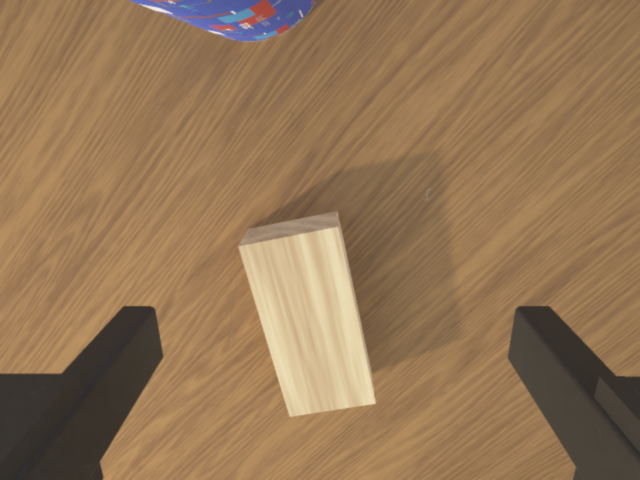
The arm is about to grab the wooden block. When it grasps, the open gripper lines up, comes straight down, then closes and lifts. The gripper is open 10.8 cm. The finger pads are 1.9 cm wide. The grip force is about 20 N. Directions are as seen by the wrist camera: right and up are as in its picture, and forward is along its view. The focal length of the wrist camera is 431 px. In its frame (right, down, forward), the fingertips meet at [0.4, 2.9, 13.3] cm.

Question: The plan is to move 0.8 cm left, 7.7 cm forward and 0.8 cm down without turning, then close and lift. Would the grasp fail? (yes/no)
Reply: no

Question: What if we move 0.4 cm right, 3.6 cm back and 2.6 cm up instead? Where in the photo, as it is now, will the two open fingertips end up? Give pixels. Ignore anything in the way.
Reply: [120, 253] and [604, 251]

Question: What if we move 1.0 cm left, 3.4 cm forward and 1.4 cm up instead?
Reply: [166, 277] and [443, 276]

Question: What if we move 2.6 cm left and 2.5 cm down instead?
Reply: [77, 413] and [426, 416]

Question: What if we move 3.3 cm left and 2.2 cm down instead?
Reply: [54, 403] and [402, 405]
